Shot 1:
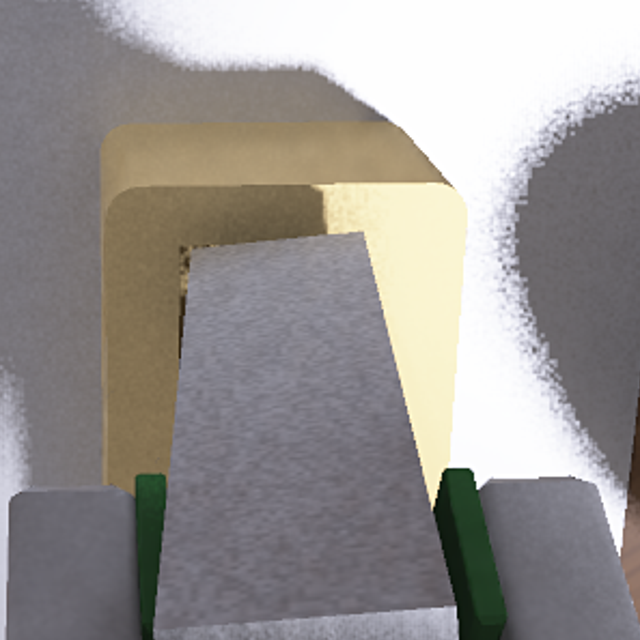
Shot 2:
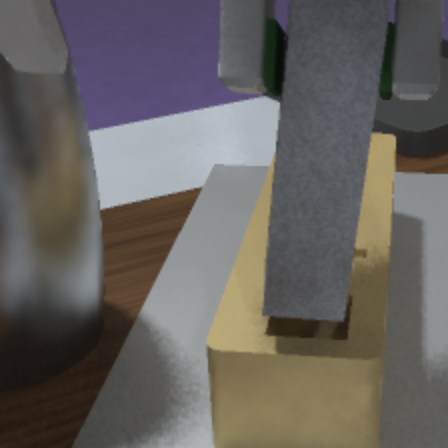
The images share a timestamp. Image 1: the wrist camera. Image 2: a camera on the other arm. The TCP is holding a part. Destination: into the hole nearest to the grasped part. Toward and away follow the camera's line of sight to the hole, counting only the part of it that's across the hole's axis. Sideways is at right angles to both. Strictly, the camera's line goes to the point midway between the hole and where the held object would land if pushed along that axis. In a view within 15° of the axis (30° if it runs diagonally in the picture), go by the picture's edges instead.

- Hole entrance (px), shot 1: (263, 324)
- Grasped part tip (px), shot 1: (285, 319)
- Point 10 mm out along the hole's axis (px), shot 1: (273, 355)
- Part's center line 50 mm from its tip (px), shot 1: (300, 523)
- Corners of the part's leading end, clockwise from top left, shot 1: (191, 248), (363, 230), (377, 389), (211, 404)
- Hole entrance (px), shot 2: (310, 314)
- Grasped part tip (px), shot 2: (302, 296)
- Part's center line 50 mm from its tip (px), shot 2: (325, 107)
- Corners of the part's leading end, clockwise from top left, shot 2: (264, 272), (339, 278), (343, 321), (262, 315)
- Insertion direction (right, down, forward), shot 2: [0.00, 0.88, 0.47]
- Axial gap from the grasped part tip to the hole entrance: 8 mm
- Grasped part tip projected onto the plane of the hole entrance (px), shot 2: (302, 322)
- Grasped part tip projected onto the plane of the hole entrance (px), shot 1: (277, 297)

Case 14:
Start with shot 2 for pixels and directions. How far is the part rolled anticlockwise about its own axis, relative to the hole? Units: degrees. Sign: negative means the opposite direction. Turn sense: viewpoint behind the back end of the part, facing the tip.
8

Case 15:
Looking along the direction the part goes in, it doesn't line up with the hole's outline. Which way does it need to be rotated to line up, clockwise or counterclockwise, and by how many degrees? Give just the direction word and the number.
clockwise 8

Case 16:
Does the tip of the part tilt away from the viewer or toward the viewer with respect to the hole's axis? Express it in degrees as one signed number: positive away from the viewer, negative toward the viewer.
1

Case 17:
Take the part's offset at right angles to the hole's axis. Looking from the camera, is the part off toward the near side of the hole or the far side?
Near side

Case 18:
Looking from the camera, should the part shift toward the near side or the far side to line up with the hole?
Far side

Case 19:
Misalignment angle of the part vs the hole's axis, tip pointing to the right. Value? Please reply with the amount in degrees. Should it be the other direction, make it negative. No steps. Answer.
-6

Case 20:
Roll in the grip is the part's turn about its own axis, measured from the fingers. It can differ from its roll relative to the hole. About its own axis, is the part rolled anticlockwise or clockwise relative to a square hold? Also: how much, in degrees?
Anticlockwise, 8°

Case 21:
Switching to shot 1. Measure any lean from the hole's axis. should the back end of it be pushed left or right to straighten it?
right

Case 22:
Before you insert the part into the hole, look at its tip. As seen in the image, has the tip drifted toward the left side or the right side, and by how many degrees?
The right side, 6 degrees
